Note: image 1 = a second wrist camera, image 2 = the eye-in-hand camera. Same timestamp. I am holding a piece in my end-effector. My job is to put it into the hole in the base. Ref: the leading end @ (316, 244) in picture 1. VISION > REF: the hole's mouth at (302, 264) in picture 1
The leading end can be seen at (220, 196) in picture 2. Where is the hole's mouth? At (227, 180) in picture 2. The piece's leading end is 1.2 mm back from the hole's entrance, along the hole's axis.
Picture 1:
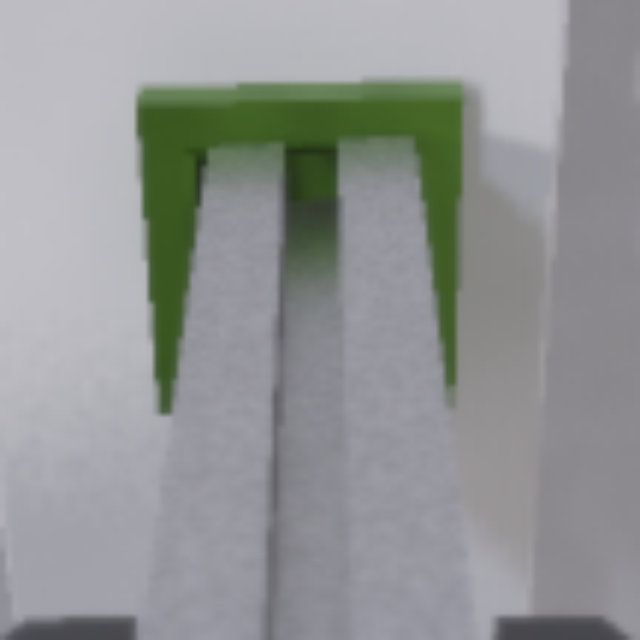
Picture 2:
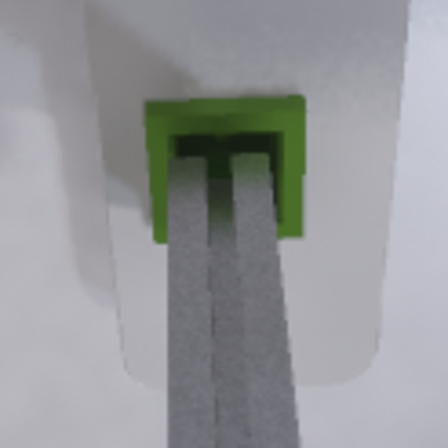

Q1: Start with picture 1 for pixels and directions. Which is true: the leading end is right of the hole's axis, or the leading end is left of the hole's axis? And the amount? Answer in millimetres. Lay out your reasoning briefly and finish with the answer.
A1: Leading end at (316, 244), hole at (302, 264)
Gap along the axis ≈ 1.2 mm
Pushed straight in, it lands at (316, 238)
Its miss has a component of 13.4 px right
Scale that way ≈ 13.12 px/mm
Offset = 13.4 / 13.12 = 1.0 mm
So: right, 1.0 mm

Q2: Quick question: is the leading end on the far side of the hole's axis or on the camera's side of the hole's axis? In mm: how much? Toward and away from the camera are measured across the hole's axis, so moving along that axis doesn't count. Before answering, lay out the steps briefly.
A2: Picture 1: leading end at (316, 244), hole at (302, 264)
Picture 2: leading end at (220, 196), hole at (227, 180)
Let g be the gap along the axis, d the offset away from picture 1's camera, and s the offset to the right in picture 1
s ≈ 1.0 mm
In picture 1 it looks -1.4 mm out along the axis: 0.34 g + 0.94 d - 0.01 s = -1.4
In picture 2 it looks 2.3 mm out along the axis: 0.58 g - 0.81 d - 0.05 s = 2.3
Solving: g = 1.3 mm, d = -2.0 mm
So: camera's side, 2.0 mm

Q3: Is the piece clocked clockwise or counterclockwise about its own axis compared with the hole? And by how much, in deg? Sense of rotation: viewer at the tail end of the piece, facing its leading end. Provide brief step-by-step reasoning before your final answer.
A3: Across its leading end, its midline runs from (217, 249) to (415, 238)
Matched to the hole, that would run from (216, 246) to (415, 242)
So it's rolled about 2° counterclockwise
So: counterclockwise, 2°
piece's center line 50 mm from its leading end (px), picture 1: (316, 566)
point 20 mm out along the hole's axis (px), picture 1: (300, 370)
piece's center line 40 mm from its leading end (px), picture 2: (231, 381)
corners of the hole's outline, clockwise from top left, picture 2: (173, 139), (279, 135), (278, 219), (178, 223)
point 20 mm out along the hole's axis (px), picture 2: (232, 263)
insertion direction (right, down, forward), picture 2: [-0.04, -0.67, 0.74]
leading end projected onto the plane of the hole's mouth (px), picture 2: (220, 191)
